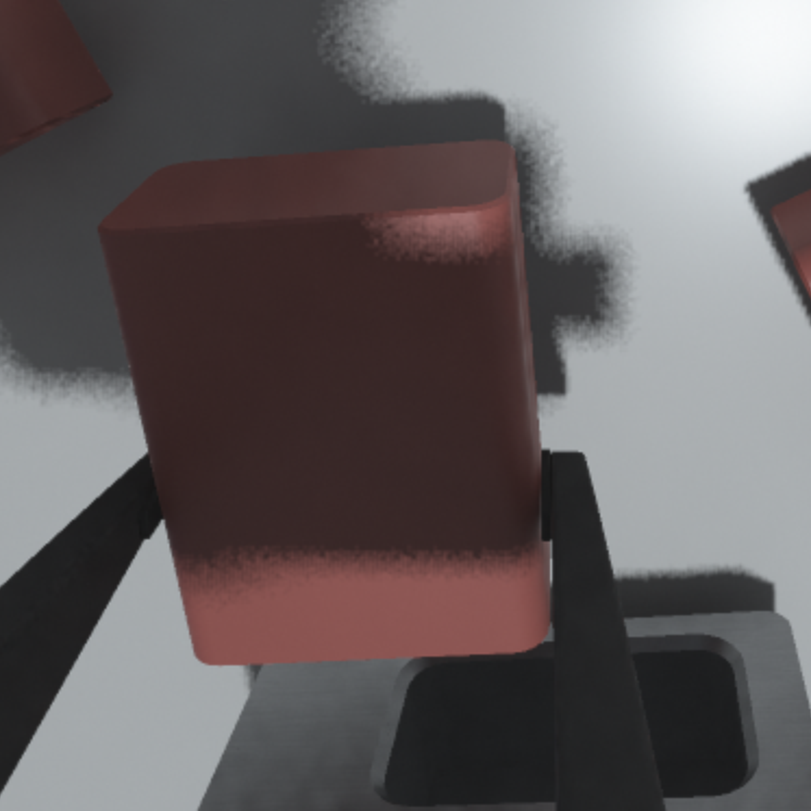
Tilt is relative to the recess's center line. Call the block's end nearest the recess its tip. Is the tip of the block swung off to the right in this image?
No.
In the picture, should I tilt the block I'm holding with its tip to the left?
No
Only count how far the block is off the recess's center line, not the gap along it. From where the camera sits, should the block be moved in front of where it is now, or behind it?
in front
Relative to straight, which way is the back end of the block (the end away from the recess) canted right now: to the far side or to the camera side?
Camera side
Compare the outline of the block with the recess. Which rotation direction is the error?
Counterclockwise
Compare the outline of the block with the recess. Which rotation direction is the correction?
Clockwise
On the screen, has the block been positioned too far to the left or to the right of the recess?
It has been positioned too far to the left.
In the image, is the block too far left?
Yes
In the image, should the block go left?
No
